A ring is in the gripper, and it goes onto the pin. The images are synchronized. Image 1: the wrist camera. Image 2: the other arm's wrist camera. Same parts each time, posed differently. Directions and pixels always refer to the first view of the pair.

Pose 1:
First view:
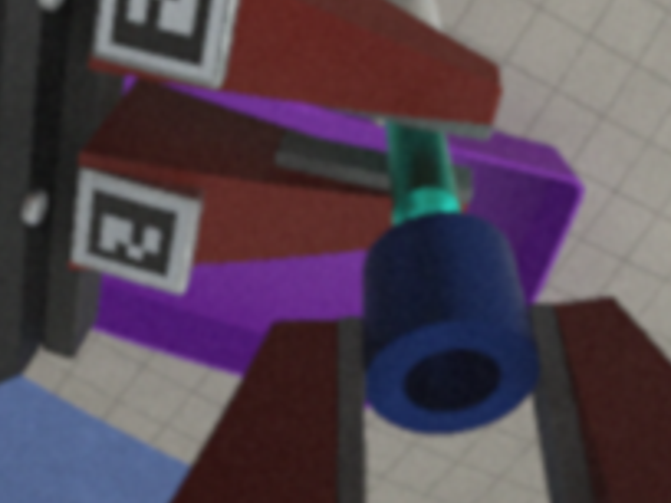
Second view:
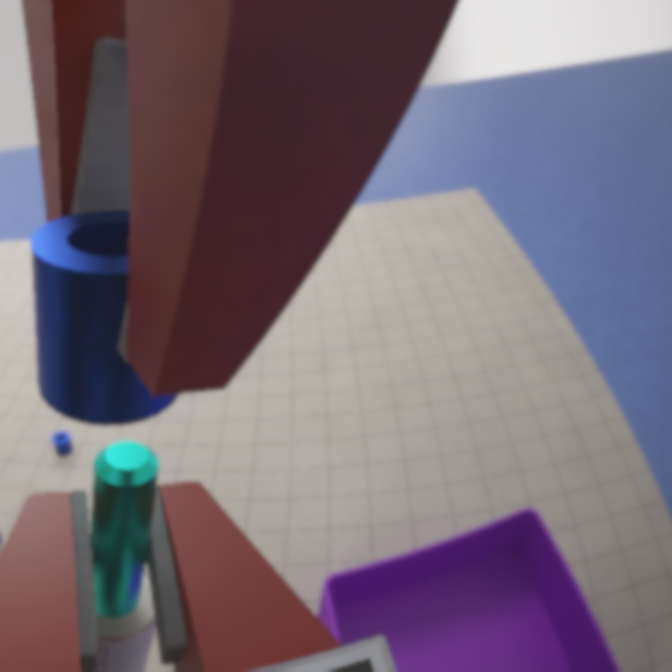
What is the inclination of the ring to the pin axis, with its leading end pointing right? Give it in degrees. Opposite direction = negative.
0.0

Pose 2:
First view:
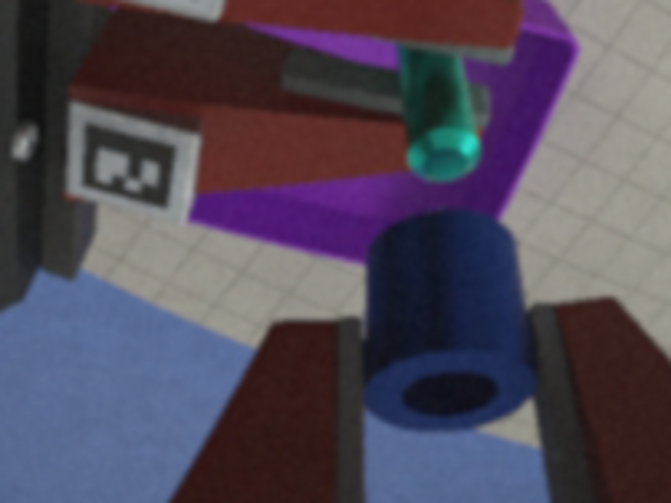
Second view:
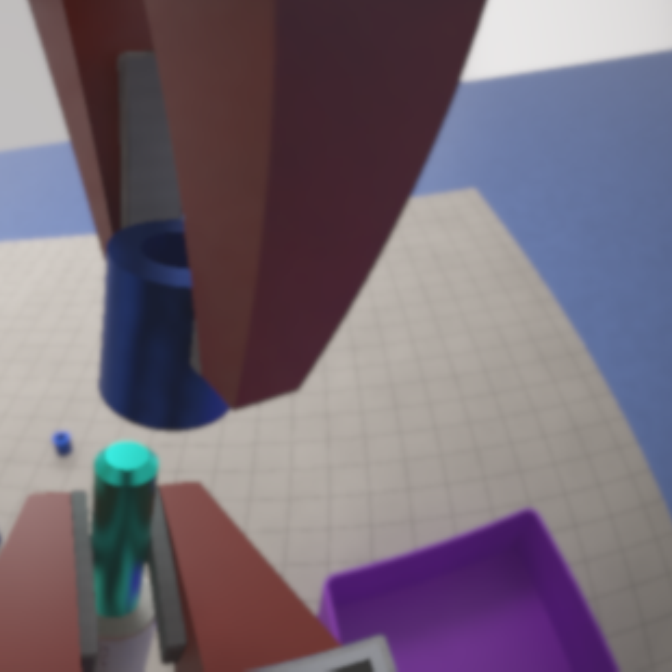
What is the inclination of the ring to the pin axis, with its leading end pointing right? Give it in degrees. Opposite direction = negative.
2.4

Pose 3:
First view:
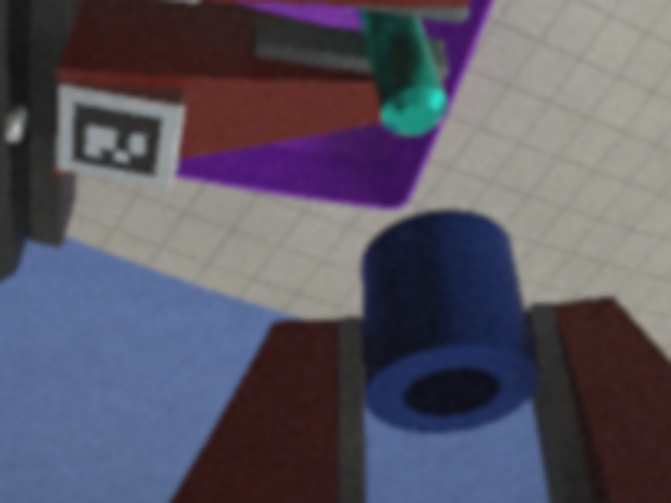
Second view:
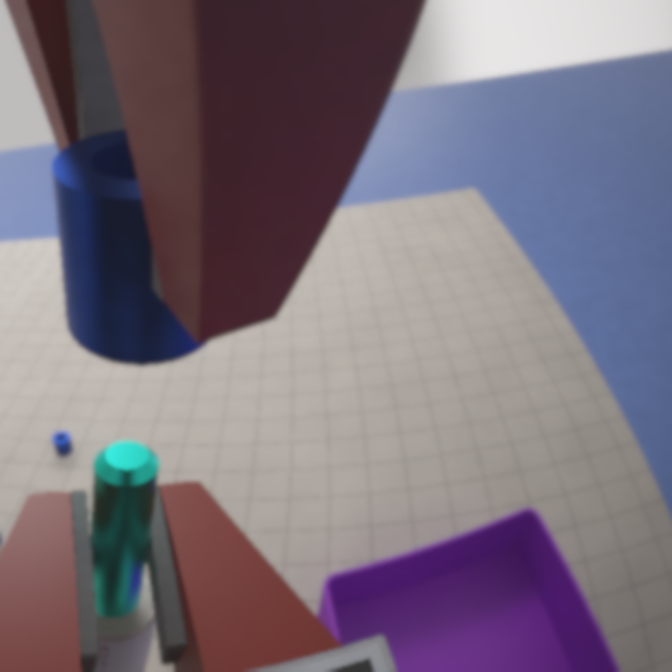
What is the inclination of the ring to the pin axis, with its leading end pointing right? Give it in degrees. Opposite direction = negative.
5.3
